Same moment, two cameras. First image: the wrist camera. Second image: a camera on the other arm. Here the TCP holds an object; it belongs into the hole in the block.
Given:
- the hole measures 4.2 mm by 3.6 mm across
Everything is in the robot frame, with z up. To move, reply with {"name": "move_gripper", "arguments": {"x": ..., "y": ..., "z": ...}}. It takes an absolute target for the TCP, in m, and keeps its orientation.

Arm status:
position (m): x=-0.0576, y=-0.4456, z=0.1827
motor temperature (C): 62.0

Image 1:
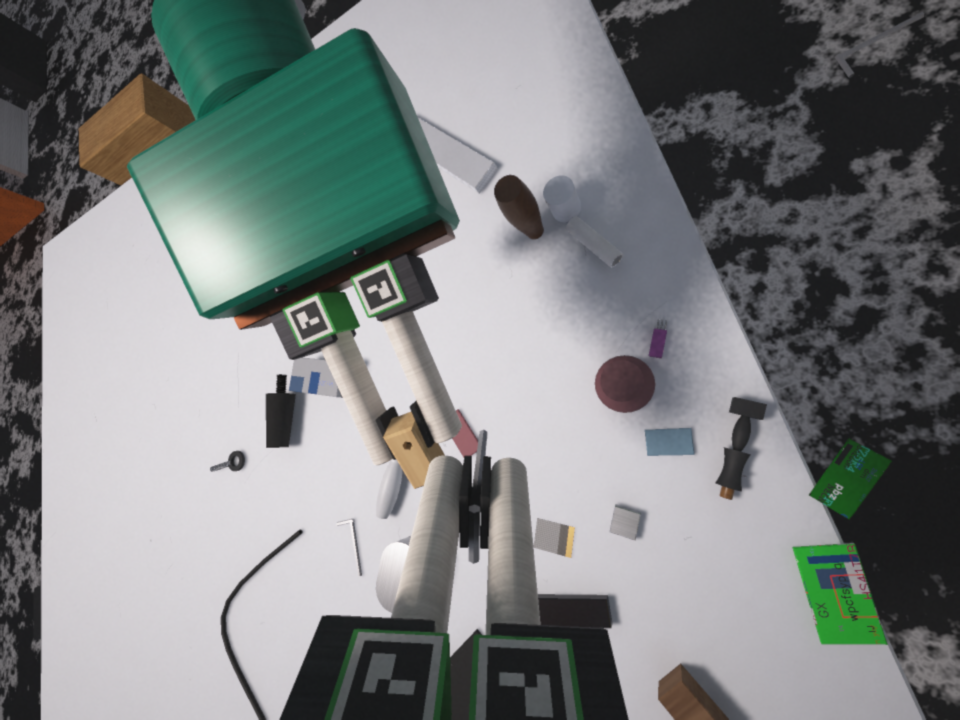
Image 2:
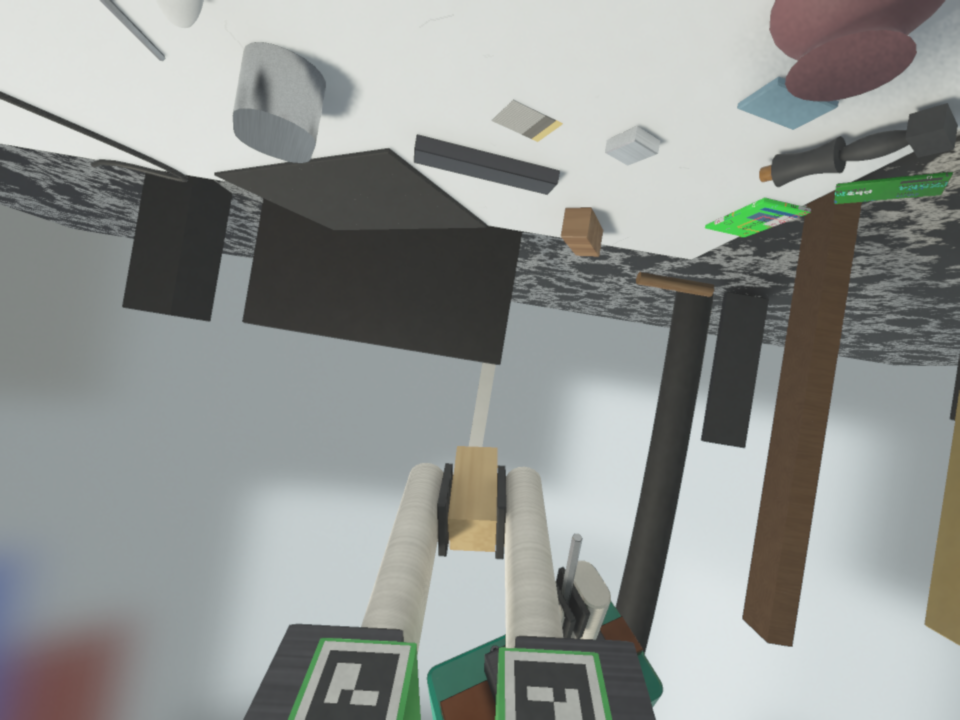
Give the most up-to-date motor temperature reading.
62.0 C

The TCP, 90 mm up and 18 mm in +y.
{"name": "move_gripper", "arguments": {"x": -0.0576, "y": -0.4276, "z": 0.2727}}
